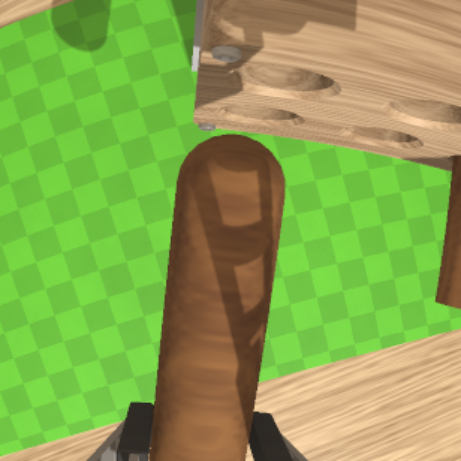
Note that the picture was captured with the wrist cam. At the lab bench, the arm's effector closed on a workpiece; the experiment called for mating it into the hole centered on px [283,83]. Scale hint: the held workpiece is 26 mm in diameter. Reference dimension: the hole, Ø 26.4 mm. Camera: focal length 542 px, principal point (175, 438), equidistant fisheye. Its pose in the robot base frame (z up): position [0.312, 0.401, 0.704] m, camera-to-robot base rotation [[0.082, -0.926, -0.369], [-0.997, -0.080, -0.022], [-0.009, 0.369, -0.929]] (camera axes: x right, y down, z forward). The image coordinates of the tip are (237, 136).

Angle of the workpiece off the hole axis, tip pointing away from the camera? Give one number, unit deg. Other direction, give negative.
-1
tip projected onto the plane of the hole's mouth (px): (243, 65)
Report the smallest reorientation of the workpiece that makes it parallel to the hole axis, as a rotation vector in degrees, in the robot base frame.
[0, 2, 1]
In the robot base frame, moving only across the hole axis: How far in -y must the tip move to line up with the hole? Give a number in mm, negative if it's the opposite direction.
11.8
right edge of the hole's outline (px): (333, 90)
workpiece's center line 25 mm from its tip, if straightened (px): (227, 236)
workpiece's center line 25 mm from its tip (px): (225, 236)
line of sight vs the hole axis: 73°
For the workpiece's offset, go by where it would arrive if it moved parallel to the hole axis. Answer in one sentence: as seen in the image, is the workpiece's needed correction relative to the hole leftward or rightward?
Its needed correction is rightward.
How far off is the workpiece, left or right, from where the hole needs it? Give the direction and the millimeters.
10.3 mm left
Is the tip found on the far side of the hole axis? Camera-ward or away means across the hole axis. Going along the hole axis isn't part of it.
no
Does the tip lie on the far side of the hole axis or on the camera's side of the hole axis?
camera's side
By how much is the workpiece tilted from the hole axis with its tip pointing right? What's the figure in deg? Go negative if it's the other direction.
1
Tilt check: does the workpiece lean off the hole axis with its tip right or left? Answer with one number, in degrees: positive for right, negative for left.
1
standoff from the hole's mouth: 18.6 mm
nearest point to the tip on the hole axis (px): (277, 149)
